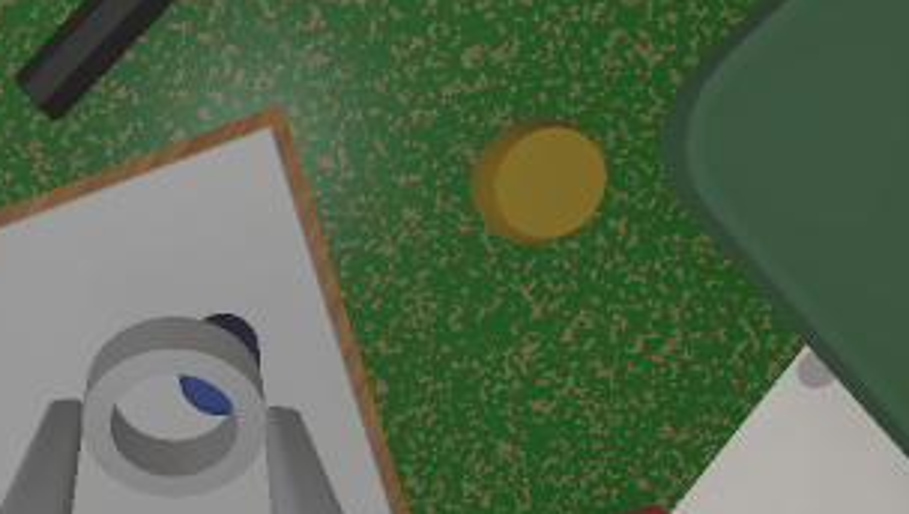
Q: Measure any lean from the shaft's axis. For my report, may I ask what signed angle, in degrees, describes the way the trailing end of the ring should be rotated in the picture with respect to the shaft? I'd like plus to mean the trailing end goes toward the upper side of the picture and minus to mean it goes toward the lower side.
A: +21°

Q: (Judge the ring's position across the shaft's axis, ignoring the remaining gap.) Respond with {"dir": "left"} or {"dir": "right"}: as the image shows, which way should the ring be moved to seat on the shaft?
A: {"dir": "right"}

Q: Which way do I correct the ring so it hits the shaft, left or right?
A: right

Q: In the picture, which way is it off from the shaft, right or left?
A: left
